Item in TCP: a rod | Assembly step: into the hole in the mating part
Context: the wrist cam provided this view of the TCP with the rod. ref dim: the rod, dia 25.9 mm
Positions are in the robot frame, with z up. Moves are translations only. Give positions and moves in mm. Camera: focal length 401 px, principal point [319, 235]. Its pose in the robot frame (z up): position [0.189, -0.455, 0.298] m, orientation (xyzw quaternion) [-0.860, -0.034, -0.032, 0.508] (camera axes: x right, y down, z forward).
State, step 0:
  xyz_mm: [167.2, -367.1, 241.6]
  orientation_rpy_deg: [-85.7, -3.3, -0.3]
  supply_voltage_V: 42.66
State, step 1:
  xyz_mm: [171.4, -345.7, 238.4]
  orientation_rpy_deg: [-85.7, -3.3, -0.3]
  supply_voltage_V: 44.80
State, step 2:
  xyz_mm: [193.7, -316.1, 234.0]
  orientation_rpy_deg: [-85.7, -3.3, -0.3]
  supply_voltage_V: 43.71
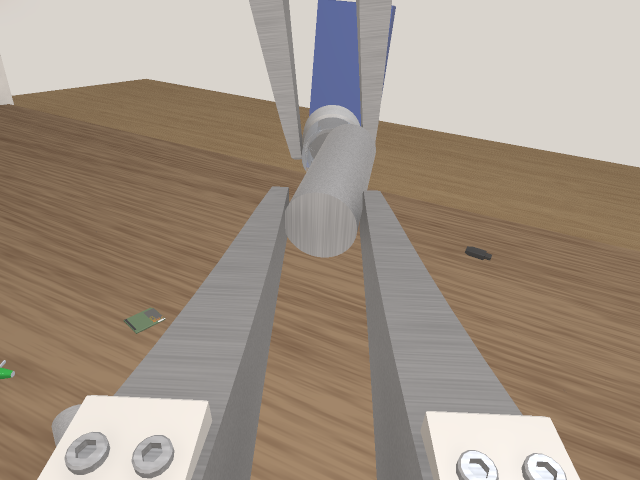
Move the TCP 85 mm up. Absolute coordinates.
[193.7, -316.1, 319.0]
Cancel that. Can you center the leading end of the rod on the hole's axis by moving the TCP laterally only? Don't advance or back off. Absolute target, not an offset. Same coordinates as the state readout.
[186.5, -314.8, 216.2]
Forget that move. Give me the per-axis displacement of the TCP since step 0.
[26.5, 51.0, -7.6]
